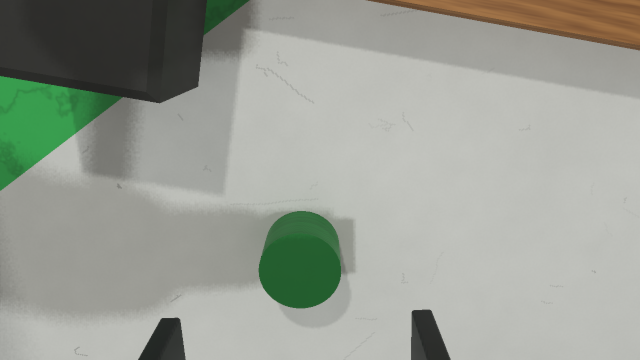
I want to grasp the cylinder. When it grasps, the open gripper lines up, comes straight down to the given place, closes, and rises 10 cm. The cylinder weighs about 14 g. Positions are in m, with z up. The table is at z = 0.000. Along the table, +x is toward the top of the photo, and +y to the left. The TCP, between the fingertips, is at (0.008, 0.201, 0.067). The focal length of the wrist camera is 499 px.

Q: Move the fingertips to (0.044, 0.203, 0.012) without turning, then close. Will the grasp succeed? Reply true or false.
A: false
